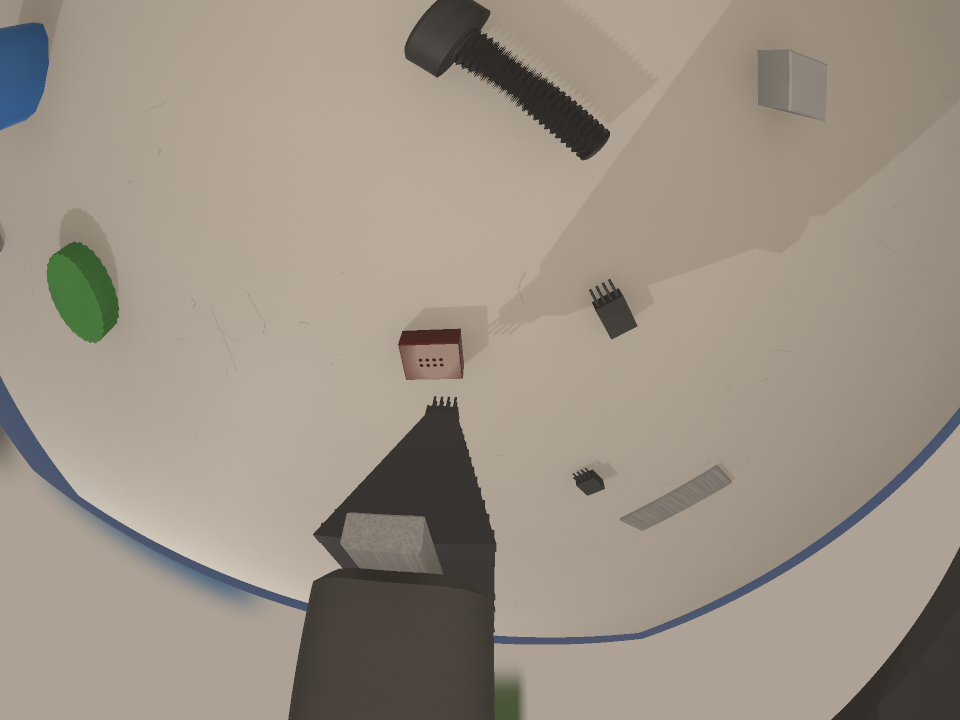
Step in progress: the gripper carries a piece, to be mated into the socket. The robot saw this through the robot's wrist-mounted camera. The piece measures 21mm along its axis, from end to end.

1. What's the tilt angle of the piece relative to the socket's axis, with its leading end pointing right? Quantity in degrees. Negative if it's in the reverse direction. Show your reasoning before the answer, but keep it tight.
Leading end at (445, 399)
10 mm back along its center line: (441, 420)
If it were straight, that would be at (443, 419)
The difference has a component of 1.7 px left
At about 2.85 px/mm, that's 1.7 / 2.85 = 0.6 mm
Its rear end leans asin(0.6 / 10) = 3° that way, so its leading end points right
Answer: 3

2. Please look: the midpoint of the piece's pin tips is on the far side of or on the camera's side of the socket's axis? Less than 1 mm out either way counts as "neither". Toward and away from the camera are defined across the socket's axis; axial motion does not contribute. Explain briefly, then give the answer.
Leading end at (445, 399), socket at (431, 362)
Gap along the axis ≈ 7.9 mm
Pushed straight in, it lands at (447, 385)
Its miss has a component of 19.9 px away from the camera
Scale that way ≈ 2.0 px/mm
Offset = 19.9 / 2.0 = 10.0 mm
Answer: Far side

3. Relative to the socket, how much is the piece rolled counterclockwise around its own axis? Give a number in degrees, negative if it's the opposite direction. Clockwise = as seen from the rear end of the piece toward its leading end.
-1

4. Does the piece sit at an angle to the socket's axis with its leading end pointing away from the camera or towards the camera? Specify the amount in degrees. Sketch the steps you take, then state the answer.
If it were straight, the piece would be seen about 45° from end-on
It's seen about 47° from end-on
Its rear end leans 47 - 45 = 2° away from the camera, so its leading end points towards the camera
Answer: 2° towards

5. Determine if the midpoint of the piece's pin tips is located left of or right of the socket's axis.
Right

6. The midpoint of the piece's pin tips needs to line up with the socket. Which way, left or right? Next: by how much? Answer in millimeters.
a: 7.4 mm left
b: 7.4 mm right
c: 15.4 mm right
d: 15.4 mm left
a

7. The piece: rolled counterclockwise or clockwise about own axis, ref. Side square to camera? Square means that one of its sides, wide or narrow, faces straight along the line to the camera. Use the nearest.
Counterclockwise

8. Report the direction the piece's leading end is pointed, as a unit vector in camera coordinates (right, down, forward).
[0.08, -0.64, 0.76]

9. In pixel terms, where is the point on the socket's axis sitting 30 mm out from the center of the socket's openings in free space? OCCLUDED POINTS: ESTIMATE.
(420, 423)
